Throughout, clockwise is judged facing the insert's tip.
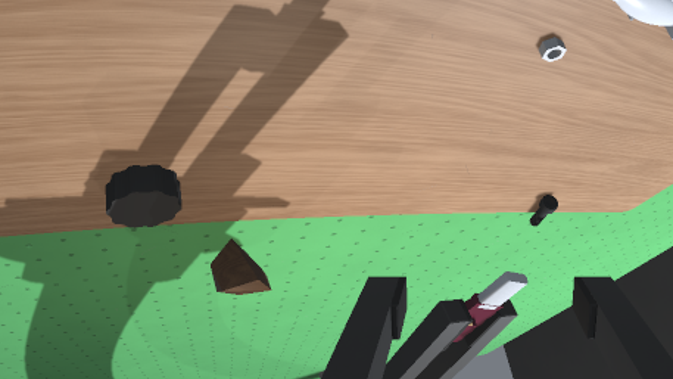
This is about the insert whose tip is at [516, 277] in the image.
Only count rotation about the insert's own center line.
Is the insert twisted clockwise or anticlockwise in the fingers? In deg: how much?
12° clockwise
